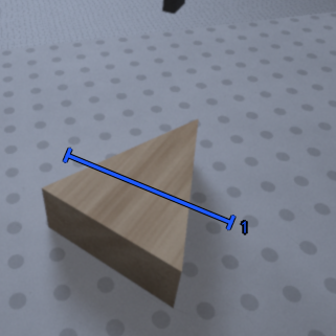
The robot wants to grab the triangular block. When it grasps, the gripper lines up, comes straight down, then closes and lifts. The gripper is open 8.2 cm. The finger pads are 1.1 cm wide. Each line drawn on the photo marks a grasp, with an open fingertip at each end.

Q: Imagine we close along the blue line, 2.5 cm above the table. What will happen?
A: It's held firmly, and lifts cleanly.
